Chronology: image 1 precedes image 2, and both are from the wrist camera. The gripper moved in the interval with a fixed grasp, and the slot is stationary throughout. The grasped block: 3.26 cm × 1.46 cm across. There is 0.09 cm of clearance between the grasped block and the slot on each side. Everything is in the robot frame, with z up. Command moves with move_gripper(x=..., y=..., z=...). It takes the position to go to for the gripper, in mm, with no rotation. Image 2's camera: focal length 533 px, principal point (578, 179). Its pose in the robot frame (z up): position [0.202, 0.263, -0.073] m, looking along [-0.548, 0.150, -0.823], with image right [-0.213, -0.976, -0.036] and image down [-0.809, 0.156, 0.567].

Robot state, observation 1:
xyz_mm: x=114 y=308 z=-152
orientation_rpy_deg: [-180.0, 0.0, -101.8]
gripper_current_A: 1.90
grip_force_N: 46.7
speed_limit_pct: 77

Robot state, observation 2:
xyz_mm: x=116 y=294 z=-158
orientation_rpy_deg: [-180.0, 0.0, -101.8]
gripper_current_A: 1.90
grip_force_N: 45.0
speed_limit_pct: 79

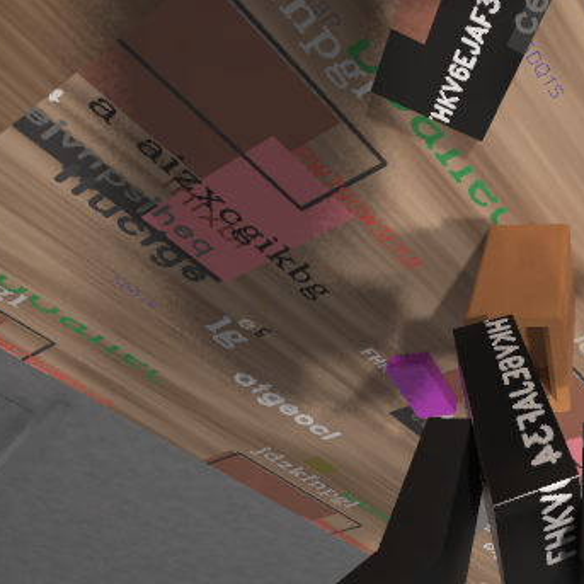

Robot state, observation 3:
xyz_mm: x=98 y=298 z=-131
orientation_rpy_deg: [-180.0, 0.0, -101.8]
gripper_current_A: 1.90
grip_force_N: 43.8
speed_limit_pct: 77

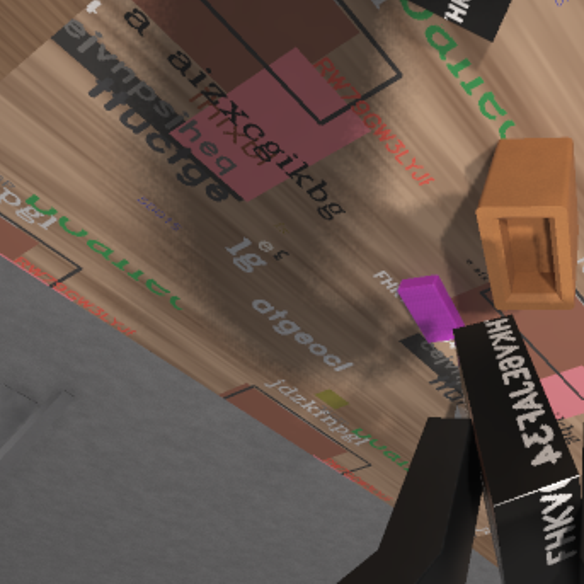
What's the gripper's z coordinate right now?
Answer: -131
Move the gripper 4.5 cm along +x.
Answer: move_gripper(x=143, y=298, z=-131)
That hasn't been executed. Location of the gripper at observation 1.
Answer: x=114 y=308 z=-152
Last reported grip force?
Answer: 43.8 N
